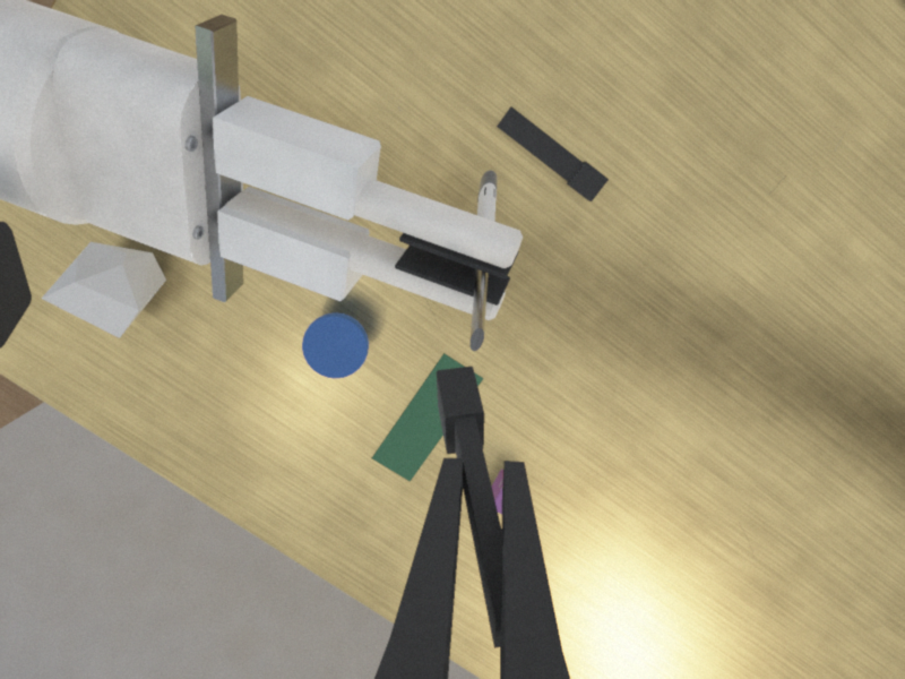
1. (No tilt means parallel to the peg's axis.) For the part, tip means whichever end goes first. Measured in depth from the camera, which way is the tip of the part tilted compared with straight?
Toward the camera

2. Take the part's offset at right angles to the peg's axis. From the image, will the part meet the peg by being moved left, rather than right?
No

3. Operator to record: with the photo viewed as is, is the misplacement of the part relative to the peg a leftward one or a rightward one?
Leftward

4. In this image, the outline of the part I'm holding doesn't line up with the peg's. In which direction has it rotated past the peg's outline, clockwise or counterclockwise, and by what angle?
Counterclockwise, 12°.

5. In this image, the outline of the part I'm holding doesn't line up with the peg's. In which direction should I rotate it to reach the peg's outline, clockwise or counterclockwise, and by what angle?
Clockwise, 12°.

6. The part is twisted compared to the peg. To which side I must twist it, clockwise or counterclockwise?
Clockwise

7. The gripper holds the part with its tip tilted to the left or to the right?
The tip is tilted to the left.
